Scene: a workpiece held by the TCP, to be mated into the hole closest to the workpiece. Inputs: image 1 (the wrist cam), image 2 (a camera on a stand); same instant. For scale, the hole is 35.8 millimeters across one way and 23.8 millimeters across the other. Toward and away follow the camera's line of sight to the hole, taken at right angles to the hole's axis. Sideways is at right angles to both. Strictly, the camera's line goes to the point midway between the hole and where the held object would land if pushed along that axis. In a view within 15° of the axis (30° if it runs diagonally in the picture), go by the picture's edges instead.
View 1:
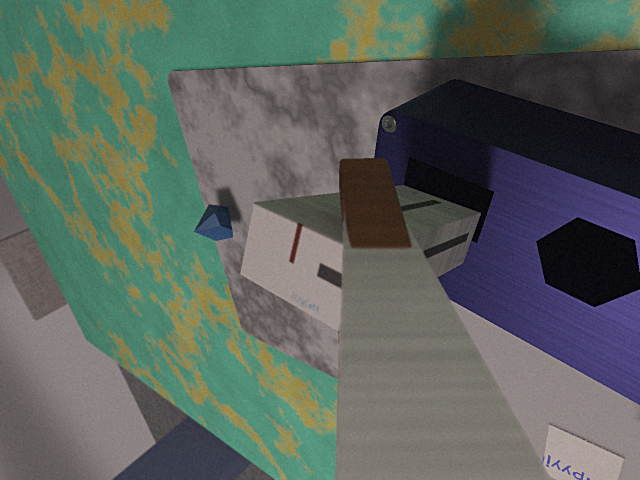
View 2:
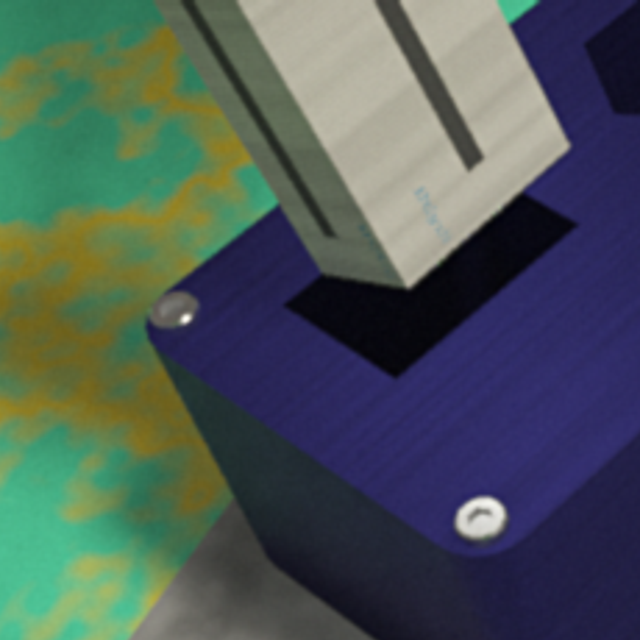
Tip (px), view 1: (432, 223)
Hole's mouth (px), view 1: (442, 199)
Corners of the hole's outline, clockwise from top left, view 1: (409, 156), (494, 191), (477, 243), (399, 206)
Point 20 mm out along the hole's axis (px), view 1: (416, 221)
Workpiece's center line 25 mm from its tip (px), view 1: (404, 231)
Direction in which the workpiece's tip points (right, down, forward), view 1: [0.58, -0.14, 0.80]
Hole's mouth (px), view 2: (431, 264)
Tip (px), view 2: (447, 211)
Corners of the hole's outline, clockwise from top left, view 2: (281, 305), (465, 157), (580, 224), (395, 380)
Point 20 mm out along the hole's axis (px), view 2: (392, 156)
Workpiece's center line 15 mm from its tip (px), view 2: (393, 116)
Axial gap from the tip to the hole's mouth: 10.6 mm
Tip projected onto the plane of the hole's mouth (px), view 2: (466, 267)
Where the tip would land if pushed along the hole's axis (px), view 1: (446, 211)
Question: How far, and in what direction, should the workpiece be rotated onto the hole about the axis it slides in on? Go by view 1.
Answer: 4 degrees clockwise
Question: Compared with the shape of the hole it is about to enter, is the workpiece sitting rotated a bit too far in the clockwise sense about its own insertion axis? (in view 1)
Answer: No
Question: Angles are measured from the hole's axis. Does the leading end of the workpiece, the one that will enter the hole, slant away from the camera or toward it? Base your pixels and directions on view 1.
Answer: away
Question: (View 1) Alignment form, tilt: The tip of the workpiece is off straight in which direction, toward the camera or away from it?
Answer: The tip is off straight by 19° away from the camera.
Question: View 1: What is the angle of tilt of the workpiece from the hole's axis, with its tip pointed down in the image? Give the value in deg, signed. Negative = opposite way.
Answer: +10
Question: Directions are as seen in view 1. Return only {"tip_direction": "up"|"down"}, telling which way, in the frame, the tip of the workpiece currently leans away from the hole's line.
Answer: {"tip_direction": "down"}
